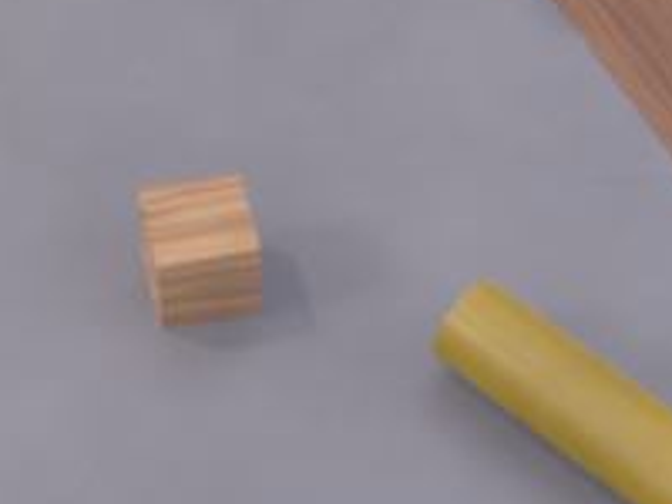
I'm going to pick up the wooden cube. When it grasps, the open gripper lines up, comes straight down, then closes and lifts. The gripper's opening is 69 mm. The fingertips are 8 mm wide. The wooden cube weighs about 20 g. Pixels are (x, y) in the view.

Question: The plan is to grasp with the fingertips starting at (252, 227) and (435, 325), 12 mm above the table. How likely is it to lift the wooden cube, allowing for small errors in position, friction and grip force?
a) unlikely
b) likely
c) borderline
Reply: a
